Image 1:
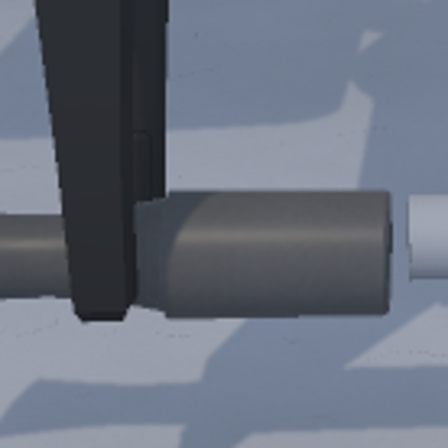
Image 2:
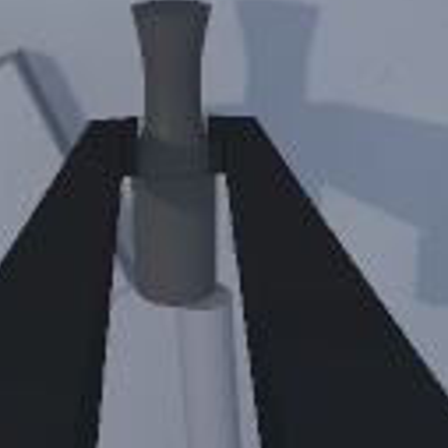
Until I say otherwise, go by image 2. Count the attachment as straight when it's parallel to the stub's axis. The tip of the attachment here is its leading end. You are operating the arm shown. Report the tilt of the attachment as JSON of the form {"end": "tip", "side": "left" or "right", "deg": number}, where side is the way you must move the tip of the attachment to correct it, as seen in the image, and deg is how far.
{"end": "tip", "side": "right", "deg": 3}
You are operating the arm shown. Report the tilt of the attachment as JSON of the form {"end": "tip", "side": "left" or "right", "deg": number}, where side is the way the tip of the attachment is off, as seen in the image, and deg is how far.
{"end": "tip", "side": "left", "deg": 3}
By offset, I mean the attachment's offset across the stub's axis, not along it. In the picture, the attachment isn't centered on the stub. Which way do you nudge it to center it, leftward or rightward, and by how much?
Rightward, 4.4 mm
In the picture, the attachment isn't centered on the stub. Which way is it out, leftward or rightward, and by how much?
Leftward, 4.4 mm
